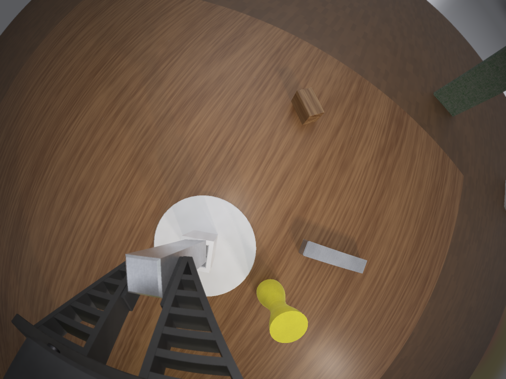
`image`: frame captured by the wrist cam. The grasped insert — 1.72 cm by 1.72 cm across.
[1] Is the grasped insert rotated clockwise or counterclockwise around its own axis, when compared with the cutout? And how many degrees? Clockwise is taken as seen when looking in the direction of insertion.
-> 9° counterclockwise
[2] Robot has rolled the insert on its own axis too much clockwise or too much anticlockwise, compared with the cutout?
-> anticlockwise
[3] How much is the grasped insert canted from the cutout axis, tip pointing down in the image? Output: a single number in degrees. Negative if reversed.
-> 2
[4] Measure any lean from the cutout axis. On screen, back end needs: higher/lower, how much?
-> Lower, 2°
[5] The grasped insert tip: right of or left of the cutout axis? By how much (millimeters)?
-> 1 mm right
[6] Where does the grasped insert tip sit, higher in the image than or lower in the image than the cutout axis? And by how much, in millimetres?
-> 4 mm higher
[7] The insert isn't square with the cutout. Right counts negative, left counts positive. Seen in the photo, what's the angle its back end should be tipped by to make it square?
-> -6°
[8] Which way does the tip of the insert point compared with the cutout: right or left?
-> Right
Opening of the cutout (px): (195, 254)
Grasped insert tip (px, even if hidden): (195, 250)
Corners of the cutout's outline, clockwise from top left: (185, 241), (207, 245), (205, 267), (183, 263)
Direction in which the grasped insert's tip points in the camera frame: [0.00, 0.16, 0.99]
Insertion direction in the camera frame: [-0.11, 0.13, 0.99]
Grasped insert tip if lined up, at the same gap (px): (194, 255)
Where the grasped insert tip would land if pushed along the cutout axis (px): (196, 249)
